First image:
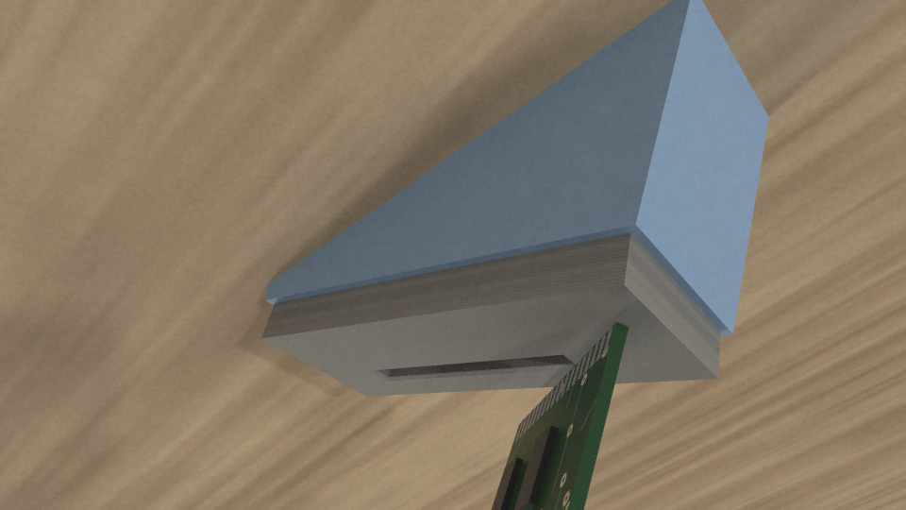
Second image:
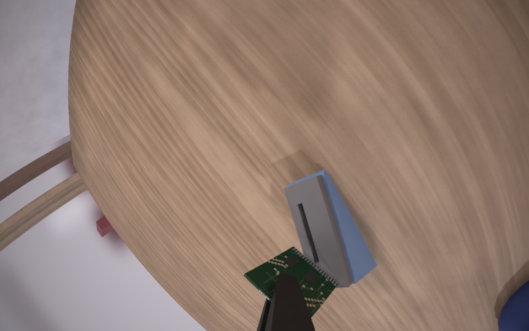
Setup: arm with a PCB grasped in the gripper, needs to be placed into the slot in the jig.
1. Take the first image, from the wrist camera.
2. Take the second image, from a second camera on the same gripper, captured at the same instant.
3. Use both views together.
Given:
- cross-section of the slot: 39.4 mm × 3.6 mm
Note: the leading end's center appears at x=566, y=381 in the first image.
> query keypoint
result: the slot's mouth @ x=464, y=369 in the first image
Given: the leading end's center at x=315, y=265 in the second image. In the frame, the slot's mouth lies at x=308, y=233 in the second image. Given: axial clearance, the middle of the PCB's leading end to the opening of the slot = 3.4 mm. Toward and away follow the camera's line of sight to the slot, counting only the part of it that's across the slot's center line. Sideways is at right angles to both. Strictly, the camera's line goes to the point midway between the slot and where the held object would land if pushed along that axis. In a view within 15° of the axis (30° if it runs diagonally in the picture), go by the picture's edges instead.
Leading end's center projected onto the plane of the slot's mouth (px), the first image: x=569, y=359
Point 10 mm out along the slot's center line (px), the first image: x=450, y=429
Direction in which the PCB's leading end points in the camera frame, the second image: [0.56, -0.02, 0.83]
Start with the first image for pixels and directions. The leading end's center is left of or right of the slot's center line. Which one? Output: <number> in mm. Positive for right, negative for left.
15.3
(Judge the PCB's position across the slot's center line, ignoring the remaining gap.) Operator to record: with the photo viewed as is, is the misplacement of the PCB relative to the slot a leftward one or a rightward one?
Rightward
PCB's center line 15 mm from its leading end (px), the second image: x=304, y=274
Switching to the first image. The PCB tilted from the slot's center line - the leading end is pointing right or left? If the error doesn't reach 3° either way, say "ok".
Right
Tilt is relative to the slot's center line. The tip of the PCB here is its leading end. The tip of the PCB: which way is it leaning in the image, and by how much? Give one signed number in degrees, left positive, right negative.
-7°
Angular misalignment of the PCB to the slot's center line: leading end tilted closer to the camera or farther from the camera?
Farther
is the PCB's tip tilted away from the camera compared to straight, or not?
yes
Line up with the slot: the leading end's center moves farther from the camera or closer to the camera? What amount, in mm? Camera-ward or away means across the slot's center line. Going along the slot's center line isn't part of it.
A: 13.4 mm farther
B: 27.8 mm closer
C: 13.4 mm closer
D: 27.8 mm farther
A
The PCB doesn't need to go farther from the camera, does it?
Yes, it does.
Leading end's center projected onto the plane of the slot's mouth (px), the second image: x=317, y=263
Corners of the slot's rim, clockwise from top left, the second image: x=297, y=204, x=301, y=203, x=319, y=262, x=314, y=263
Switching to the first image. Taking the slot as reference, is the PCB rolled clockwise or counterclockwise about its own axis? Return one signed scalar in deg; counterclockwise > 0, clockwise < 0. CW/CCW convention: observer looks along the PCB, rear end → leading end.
38
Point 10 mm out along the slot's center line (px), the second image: x=298, y=238
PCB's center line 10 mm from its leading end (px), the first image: x=547, y=446
